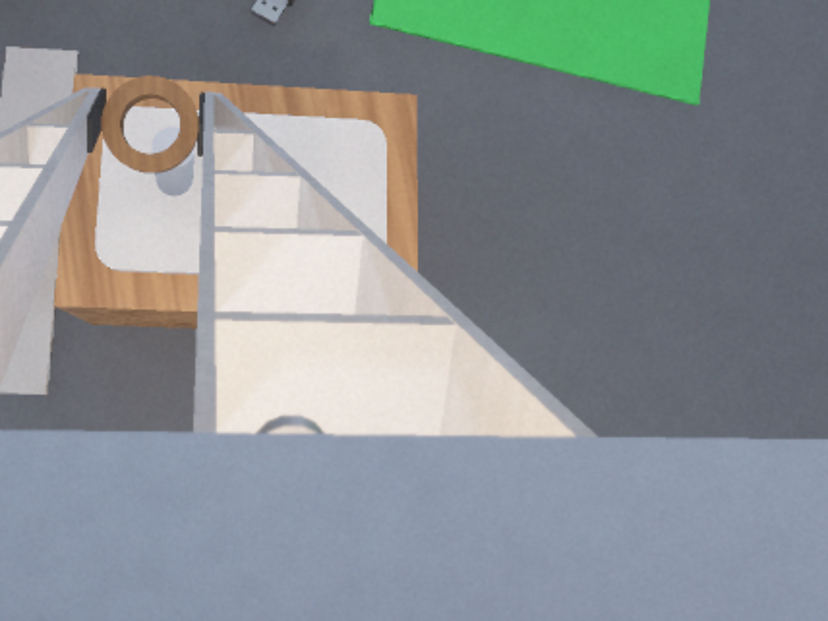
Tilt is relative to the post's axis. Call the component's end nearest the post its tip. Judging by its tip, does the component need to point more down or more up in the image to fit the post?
down

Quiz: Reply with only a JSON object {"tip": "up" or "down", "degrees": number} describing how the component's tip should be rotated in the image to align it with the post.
{"tip": "down", "degrees": 10}

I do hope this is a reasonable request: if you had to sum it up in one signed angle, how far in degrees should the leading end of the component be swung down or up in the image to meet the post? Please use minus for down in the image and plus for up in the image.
-10°

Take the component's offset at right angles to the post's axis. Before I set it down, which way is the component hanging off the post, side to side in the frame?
Left

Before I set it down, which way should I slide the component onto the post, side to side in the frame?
Right

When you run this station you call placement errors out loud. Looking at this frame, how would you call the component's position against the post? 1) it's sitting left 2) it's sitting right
1

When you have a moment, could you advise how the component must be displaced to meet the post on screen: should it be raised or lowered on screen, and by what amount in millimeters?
Raised, 4 mm
